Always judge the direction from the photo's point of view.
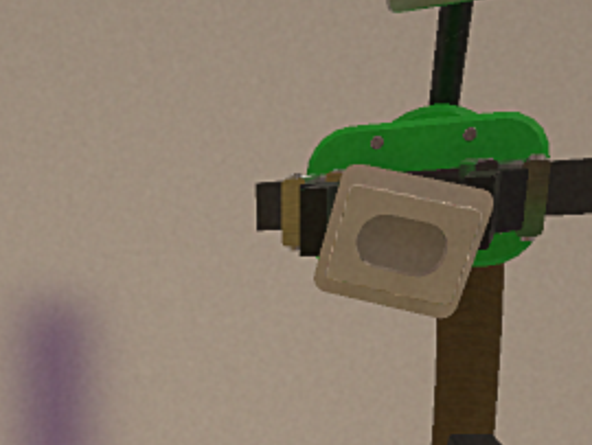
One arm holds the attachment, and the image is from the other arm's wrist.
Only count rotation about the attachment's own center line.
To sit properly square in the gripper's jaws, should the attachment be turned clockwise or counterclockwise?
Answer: counterclockwise
